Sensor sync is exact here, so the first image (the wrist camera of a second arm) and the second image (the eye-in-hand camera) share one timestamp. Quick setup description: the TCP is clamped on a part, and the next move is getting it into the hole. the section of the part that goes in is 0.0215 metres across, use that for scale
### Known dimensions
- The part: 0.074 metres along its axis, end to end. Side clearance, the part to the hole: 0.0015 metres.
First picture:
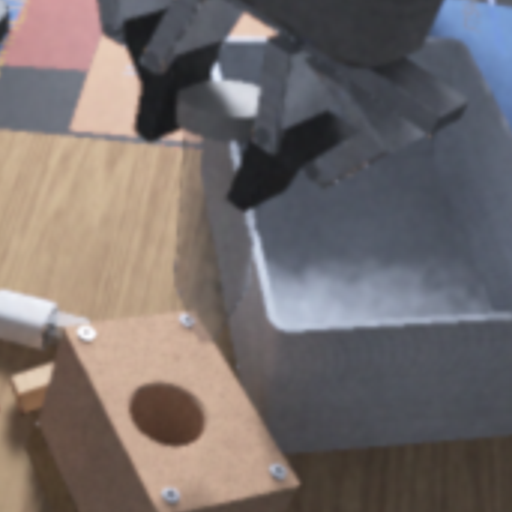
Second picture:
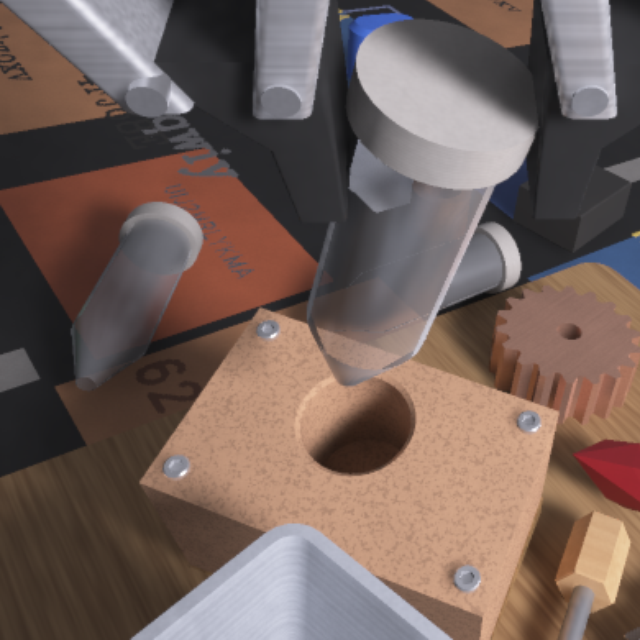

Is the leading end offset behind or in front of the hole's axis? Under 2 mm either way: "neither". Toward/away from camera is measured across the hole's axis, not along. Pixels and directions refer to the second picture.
In front
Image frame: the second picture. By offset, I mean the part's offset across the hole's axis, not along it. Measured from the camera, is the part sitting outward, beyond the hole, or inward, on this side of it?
Inward
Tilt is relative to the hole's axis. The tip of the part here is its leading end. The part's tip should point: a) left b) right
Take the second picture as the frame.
b
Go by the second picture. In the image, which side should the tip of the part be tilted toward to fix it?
Right
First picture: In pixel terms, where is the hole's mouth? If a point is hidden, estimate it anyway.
[168, 413]
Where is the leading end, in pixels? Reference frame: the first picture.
[205, 338]
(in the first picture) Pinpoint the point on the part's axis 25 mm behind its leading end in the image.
[212, 263]
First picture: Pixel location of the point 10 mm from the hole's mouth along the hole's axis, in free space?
[177, 392]
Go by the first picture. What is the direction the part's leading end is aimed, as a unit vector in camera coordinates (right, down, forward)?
[-0.07, 0.77, 0.63]
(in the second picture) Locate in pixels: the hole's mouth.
[355, 420]
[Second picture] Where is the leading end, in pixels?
[347, 374]
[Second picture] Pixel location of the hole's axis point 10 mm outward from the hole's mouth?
[352, 397]
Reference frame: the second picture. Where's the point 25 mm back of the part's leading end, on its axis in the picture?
[375, 299]
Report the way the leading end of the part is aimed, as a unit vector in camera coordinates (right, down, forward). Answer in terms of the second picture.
[-0.34, 0.62, 0.71]
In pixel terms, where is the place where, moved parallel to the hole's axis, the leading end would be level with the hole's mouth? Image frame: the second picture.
[359, 444]
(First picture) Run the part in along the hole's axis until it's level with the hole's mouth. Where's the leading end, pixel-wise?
[178, 403]
